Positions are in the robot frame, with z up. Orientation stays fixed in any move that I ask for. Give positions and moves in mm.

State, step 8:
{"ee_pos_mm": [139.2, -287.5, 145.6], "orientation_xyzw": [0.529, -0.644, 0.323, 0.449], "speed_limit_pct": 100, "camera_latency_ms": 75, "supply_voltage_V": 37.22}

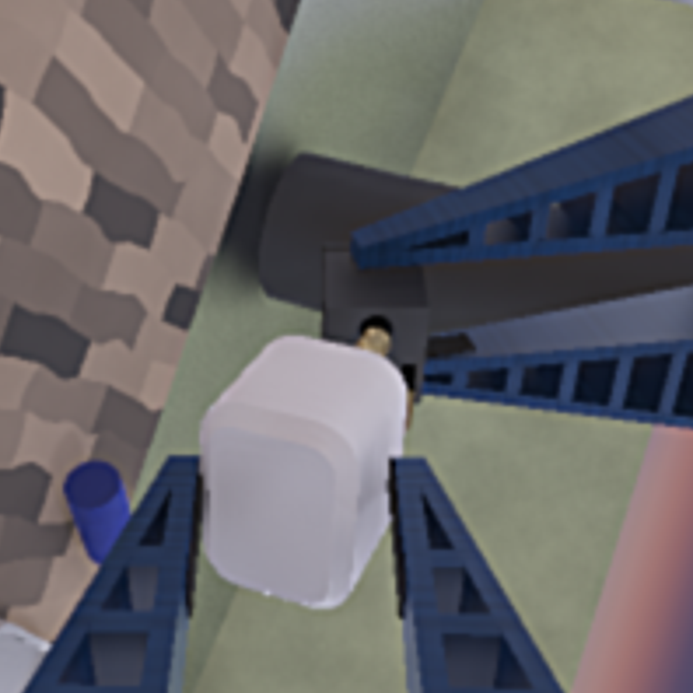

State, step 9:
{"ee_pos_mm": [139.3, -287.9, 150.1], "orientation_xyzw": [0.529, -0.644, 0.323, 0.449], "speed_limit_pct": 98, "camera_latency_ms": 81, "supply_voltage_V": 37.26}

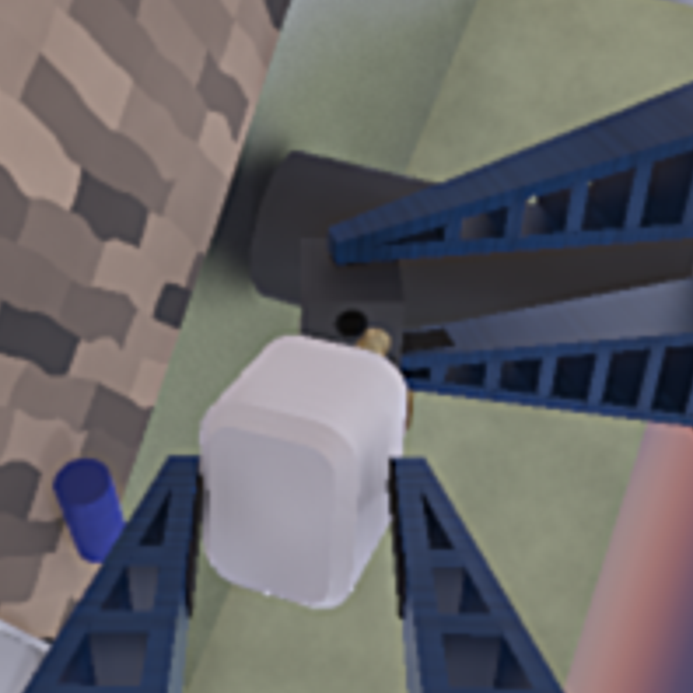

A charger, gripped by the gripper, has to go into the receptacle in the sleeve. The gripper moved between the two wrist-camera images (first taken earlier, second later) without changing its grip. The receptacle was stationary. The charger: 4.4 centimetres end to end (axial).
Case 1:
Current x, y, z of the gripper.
[139.3, -287.9, 150.1]

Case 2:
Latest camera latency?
81 ms

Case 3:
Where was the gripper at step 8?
[139.2, -287.5, 145.6]
